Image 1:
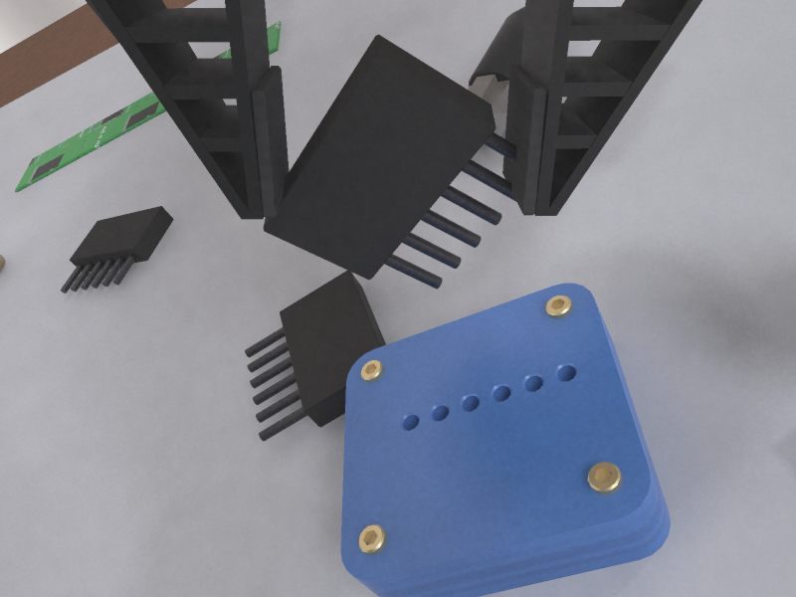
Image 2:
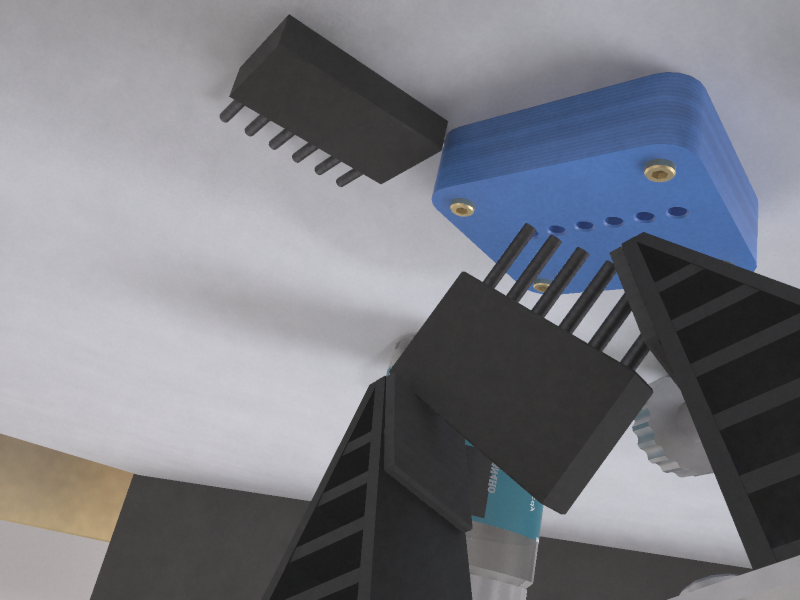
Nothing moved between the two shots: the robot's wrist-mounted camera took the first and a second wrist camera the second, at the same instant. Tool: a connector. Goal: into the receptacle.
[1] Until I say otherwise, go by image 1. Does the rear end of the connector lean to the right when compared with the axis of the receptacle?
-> no
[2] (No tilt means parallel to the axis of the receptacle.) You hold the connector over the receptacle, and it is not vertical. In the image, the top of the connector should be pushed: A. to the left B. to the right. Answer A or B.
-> B
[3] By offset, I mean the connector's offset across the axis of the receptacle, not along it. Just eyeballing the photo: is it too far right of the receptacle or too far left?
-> It's too far right.
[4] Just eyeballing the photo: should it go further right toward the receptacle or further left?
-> It should go further left.
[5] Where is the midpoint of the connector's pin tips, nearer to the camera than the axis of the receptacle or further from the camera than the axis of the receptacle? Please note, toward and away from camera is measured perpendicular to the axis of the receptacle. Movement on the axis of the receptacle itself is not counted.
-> further
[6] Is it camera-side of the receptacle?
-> No.
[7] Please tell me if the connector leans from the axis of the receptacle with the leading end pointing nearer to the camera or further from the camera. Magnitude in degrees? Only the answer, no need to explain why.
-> 10.2° nearer
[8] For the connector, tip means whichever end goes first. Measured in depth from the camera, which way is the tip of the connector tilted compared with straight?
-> Toward the camera
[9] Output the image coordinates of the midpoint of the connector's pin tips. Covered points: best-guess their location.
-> (487, 230)
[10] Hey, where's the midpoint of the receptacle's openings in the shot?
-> (485, 397)
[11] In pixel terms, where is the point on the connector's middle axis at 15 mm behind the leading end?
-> (404, 186)
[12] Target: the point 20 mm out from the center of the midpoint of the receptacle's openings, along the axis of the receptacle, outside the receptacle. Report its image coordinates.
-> (430, 316)
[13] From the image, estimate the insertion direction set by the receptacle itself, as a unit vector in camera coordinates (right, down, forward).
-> [0.44, 0.63, 0.63]
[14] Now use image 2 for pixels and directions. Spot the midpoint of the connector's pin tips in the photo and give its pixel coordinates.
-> (597, 257)
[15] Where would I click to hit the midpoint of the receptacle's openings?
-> (598, 224)
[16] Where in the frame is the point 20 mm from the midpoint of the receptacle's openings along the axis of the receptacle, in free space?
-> (585, 336)
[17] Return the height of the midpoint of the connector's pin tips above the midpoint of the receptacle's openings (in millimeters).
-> 16.3
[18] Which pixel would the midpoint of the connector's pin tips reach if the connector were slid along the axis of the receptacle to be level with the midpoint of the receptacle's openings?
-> (609, 155)
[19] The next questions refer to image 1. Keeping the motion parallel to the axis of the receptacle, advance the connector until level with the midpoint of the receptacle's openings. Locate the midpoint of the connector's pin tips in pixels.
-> (523, 298)
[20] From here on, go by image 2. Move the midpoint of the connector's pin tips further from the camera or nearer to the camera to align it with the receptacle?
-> further
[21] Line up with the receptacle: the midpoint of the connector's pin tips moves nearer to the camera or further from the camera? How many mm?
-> 19.3 mm further
